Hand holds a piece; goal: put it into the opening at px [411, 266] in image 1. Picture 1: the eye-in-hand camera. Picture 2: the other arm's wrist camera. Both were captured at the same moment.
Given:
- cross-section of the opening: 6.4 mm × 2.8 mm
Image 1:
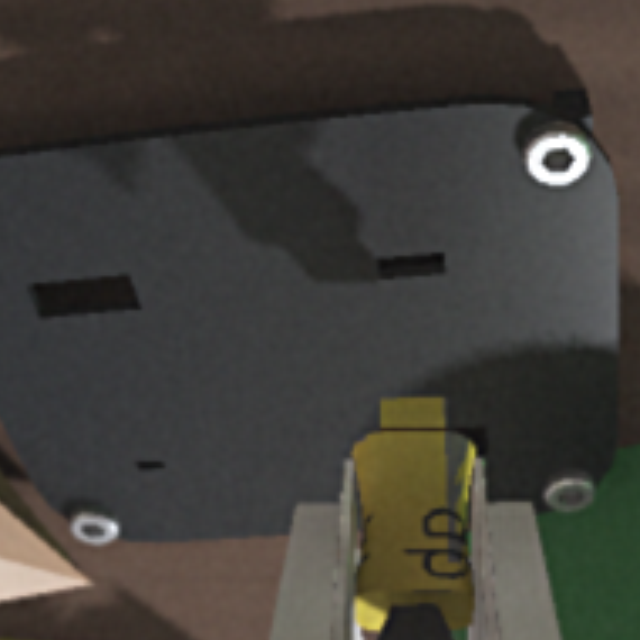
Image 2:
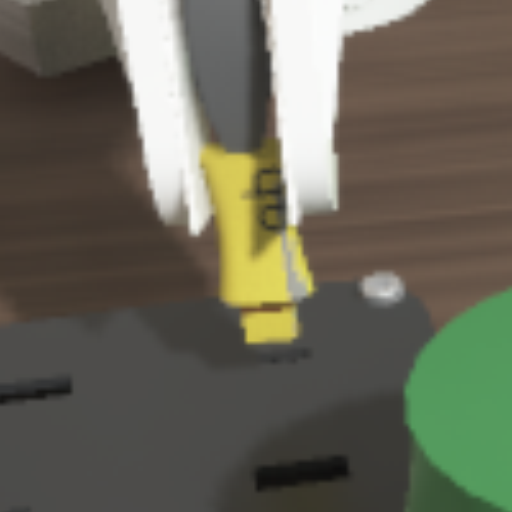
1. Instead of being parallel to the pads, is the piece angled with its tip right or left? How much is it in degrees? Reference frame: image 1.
0°
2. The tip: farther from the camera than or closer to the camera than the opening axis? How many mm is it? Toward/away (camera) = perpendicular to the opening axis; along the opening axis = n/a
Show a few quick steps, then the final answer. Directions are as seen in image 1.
Image 1: tip at (413, 407), opening at (411, 266)
Image 2: tip at (273, 336), opening at (284, 355)
Let g be the gap along the axis, d the offset away from image 1's camera, and s the offset to the right in image 1
s ≈ 0.0 mm
In image 1 it looks 13.4 mm out along the axis: 0.67 g + 0.74 d = 13.4
In image 2 it looks 2.5 mm out along the axis: 0.86 g - 0.51 d - 0.05 s = 2.5
Solving: g = 8.9 mm, d = 10.1 mm
So: Farther, 10.1 mm
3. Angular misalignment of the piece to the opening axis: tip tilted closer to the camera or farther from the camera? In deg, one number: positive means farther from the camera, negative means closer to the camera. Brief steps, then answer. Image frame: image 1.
Tip at (413, 407)
20 mm back along its center line: (414, 575)
If it were straight, that would be at (416, 581)
The difference has a component of 5.6 px closer to the camera
At about 6.52 px/mm, that's 5.6 / 6.52 = 0.9 mm
Its back end leans asin(0.9 / 20) = 3° that way, so its tip points farther from the camera
So: 3
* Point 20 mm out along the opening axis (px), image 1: (414, 426)
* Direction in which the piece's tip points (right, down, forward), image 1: [0.00, -0.66, 0.75]
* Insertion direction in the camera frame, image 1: [-0.01, -0.69, 0.72]
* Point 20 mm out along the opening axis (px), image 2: (263, 214)
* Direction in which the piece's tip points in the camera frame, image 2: [0.07, 0.82, 0.57]
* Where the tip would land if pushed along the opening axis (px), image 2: (282, 398)
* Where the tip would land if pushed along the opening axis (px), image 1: (412, 340)
